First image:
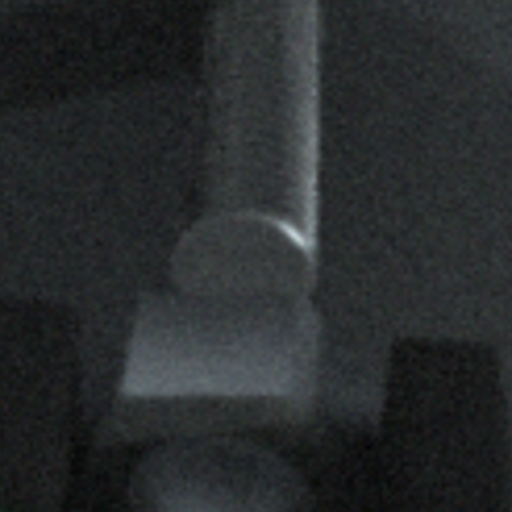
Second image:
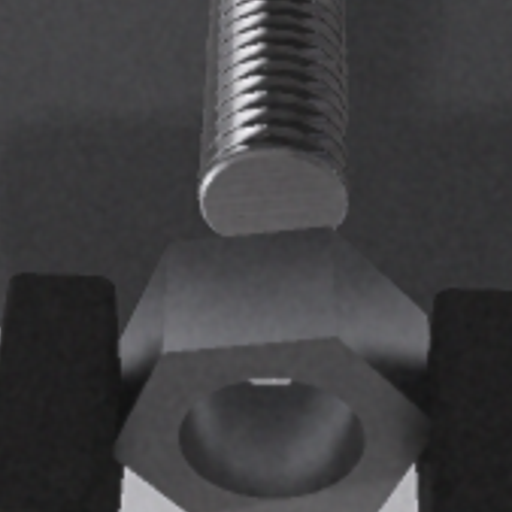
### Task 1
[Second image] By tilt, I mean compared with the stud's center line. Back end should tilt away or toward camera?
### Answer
away

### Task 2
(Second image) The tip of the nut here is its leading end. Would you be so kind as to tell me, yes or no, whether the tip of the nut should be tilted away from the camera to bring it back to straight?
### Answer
No

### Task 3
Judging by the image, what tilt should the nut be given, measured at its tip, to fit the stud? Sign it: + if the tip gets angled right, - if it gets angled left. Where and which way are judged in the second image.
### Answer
2°

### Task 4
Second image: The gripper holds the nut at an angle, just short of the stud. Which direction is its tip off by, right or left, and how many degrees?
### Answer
Left, 2 degrees

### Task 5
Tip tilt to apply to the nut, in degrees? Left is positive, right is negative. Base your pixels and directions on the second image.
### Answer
-2°

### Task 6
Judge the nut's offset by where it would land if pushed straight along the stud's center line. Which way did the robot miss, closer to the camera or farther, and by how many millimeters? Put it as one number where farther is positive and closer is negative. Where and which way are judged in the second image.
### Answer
-0.9 mm

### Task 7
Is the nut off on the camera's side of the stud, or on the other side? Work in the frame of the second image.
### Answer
the camera's side
